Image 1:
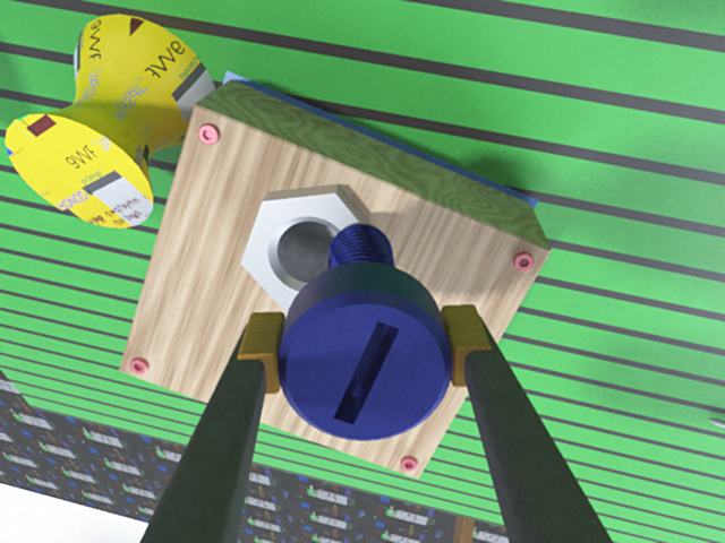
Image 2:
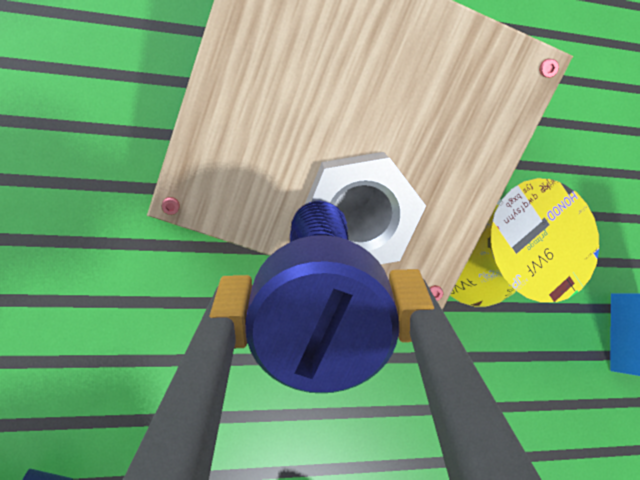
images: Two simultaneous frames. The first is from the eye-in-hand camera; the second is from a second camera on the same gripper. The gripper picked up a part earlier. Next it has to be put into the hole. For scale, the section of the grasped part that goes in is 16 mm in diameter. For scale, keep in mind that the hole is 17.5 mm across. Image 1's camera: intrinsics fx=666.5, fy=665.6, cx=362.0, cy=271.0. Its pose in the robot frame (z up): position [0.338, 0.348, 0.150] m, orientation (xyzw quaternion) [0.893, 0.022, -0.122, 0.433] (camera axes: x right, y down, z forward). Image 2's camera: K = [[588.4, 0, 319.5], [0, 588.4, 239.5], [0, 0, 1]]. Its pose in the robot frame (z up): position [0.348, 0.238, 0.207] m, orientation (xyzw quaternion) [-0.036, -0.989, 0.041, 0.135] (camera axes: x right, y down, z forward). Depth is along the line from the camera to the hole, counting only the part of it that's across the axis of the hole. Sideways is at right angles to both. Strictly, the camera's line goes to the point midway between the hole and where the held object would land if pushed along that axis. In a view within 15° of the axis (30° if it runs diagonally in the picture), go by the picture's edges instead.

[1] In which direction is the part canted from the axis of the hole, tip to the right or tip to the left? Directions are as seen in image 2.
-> right
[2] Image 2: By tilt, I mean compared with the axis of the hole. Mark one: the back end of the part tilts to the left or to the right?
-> left
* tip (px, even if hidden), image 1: (360, 251)
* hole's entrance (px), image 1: (309, 256)
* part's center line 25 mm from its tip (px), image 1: (362, 295)
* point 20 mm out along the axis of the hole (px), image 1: (297, 292)
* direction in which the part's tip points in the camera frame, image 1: [-0.02, -0.40, 0.92]
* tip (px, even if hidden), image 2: (318, 225)
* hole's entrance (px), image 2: (363, 216)
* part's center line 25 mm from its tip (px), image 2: (320, 264)
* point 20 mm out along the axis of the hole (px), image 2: (377, 242)
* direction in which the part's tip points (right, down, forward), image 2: [-0.02, -0.40, 0.92]
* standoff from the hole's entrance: 0.8 mm
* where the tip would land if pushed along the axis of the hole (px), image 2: (318, 224)
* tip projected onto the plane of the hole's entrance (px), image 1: (361, 250)
